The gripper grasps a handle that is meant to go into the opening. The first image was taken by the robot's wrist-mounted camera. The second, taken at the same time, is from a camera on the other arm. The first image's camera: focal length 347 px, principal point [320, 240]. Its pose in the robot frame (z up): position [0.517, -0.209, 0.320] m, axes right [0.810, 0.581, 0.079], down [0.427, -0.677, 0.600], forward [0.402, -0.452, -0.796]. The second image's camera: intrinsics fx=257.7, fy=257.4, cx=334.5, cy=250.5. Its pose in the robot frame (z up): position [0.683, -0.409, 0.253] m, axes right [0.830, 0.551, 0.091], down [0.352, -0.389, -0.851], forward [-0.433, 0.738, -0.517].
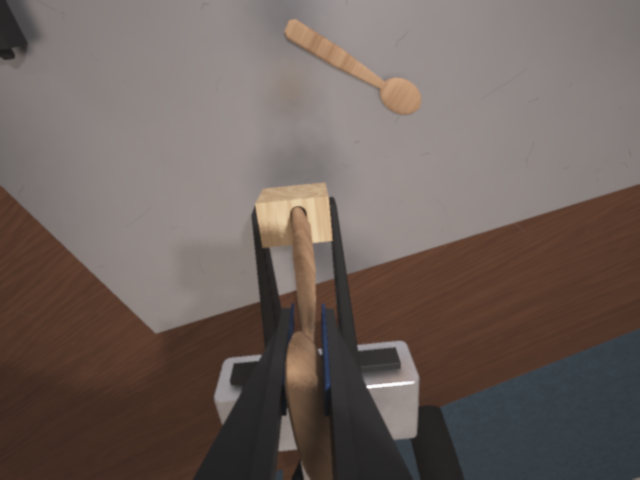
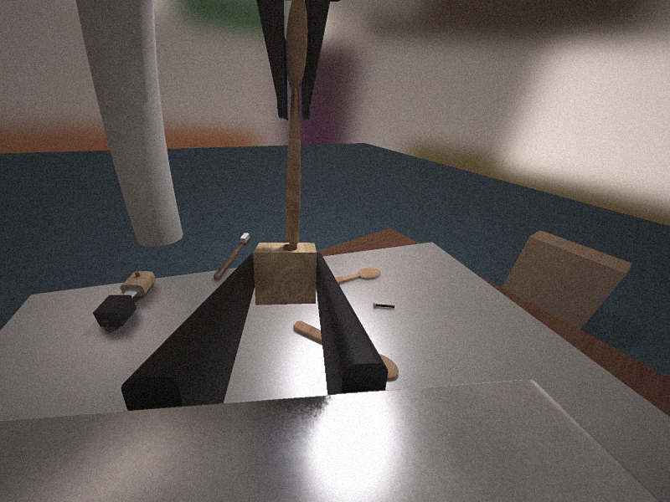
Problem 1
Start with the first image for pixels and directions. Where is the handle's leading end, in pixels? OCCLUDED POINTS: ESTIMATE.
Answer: [301, 215]
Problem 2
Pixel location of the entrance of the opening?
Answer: [299, 222]
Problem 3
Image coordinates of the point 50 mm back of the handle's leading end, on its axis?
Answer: [304, 266]
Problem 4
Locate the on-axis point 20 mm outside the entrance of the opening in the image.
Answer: [298, 234]
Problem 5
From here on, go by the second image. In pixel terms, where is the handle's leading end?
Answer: [292, 244]
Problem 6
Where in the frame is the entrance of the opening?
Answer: [290, 247]
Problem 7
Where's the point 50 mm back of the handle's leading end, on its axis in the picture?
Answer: [293, 169]
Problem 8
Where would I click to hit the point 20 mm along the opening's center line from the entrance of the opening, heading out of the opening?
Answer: [289, 218]
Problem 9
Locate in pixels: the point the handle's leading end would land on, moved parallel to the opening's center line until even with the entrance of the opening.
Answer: [292, 245]
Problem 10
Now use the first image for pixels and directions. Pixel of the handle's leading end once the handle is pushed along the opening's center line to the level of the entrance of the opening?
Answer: [301, 215]
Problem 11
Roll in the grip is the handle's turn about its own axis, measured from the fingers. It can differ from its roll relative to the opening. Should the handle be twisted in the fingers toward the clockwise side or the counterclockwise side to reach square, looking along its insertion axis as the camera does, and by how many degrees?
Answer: the clockwise side, 28 degrees
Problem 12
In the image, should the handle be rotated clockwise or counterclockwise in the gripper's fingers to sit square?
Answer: clockwise
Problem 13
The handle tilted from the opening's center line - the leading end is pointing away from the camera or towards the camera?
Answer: Towards
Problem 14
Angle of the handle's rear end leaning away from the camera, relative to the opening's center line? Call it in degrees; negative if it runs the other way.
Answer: 8
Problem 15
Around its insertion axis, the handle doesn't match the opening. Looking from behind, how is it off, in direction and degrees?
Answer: Counter-clockwise by 21°
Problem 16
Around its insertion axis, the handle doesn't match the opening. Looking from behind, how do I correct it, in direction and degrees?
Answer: Clockwise by 21°
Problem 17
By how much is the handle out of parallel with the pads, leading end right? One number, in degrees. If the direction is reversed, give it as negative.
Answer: -3
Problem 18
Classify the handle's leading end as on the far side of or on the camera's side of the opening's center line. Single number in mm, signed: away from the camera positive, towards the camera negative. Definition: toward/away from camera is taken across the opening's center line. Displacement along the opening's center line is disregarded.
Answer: -4
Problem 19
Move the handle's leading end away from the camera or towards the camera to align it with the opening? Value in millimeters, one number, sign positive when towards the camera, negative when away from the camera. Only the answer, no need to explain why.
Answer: -4
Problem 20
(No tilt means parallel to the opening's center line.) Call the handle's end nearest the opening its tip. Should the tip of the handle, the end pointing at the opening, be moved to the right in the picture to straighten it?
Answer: Yes
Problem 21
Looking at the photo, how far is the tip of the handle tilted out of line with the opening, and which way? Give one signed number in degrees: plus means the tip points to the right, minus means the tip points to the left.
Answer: -3°
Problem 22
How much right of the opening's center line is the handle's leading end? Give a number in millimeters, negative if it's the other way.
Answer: 1
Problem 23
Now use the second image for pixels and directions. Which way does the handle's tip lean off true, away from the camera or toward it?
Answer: Away
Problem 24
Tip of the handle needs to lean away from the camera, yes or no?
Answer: No
